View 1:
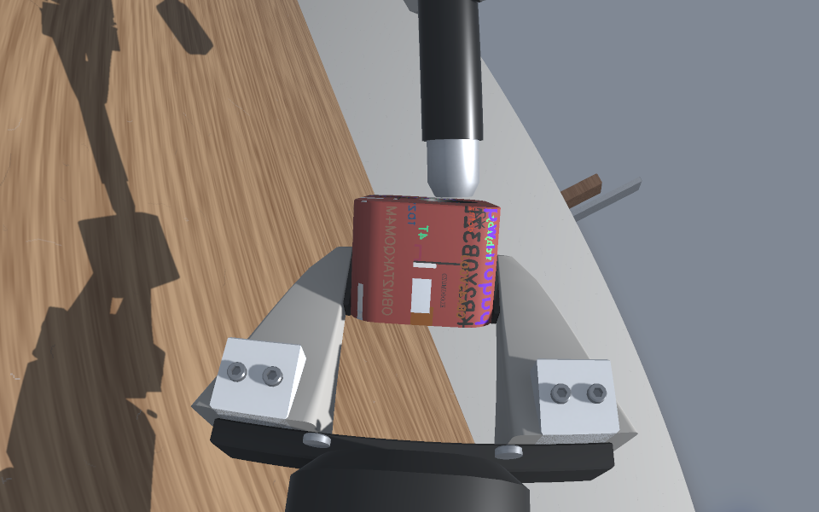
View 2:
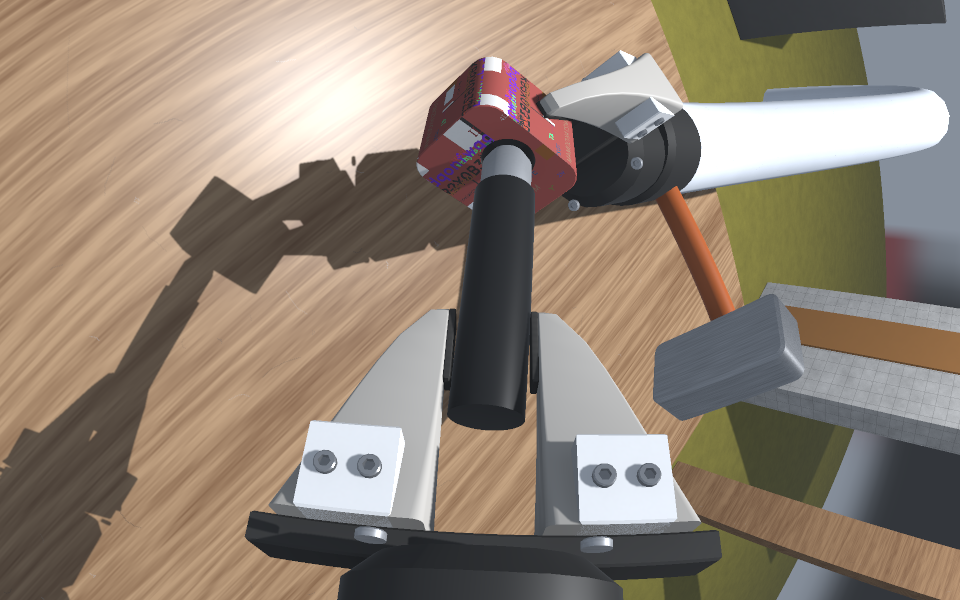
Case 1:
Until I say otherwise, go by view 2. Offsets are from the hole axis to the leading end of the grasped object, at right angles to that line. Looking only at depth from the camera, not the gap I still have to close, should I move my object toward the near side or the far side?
Toward the far side.

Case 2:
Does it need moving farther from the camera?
Yes.

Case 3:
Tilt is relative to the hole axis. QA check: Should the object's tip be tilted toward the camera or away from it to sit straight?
The tip should be tilted 4° away from the camera.
